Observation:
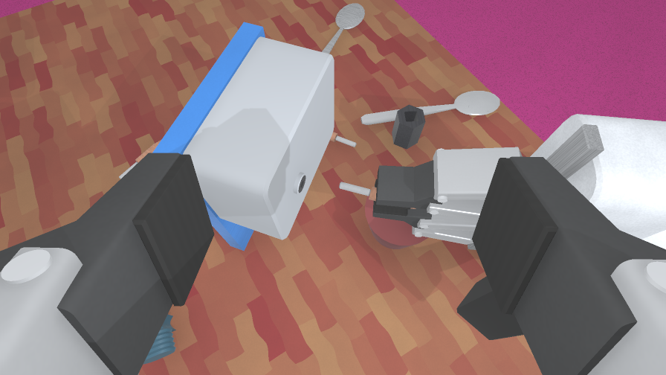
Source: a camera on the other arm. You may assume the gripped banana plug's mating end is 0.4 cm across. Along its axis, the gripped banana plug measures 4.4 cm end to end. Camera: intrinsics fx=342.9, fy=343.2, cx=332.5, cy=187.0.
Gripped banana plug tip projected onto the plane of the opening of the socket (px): (312, 176)
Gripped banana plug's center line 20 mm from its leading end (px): (373, 193)
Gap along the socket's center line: 16.4 mm

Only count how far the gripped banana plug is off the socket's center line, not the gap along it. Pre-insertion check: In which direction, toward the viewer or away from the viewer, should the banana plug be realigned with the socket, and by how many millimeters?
Toward the viewer, 18.7 mm
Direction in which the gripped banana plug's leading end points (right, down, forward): [-0.96, -0.25, 0.13]
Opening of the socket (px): (302, 184)
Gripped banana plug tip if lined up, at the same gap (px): (331, 193)
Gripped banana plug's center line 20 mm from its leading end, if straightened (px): (373, 195)
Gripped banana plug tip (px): (339, 184)

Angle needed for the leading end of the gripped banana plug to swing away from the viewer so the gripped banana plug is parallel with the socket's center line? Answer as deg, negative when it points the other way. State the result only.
2
